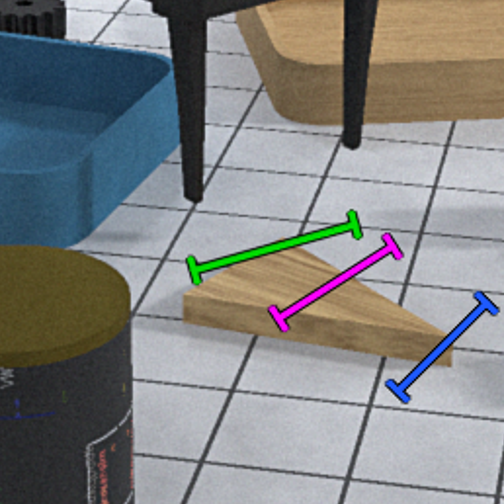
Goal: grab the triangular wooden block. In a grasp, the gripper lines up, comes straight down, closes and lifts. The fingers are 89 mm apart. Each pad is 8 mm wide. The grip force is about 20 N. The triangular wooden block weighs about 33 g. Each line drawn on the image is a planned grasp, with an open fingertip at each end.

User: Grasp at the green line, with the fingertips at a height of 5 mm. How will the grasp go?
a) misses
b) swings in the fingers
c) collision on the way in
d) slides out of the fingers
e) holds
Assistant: a
